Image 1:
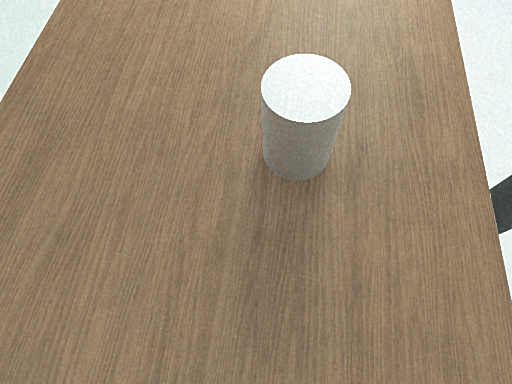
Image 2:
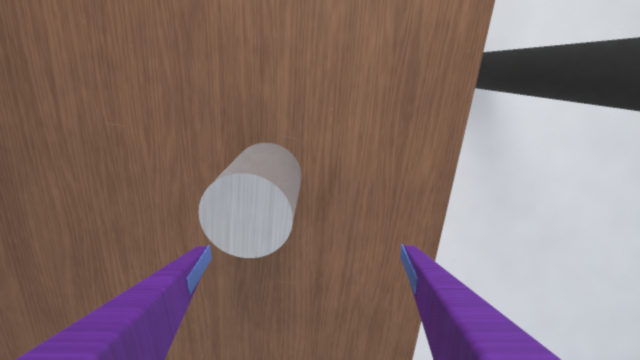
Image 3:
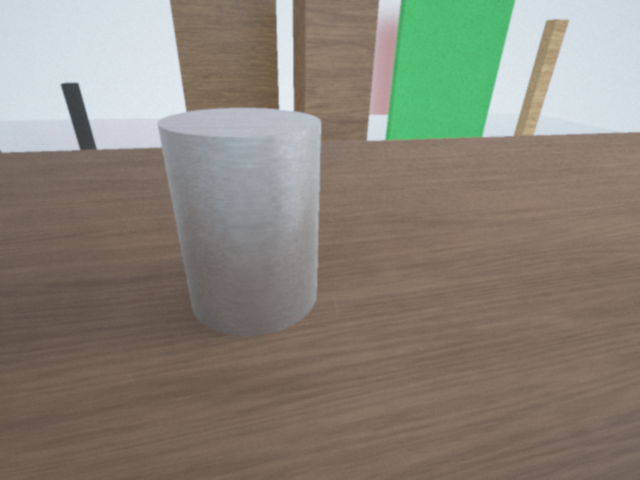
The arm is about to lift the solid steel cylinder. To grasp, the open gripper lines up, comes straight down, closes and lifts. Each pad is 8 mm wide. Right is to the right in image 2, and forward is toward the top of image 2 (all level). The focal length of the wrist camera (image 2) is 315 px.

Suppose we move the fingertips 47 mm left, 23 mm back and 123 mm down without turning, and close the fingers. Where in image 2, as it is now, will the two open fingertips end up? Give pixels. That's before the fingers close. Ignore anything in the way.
(208, 196) and (312, 195)

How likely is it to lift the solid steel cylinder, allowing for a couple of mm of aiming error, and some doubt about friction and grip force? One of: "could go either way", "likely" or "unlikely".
could go either way
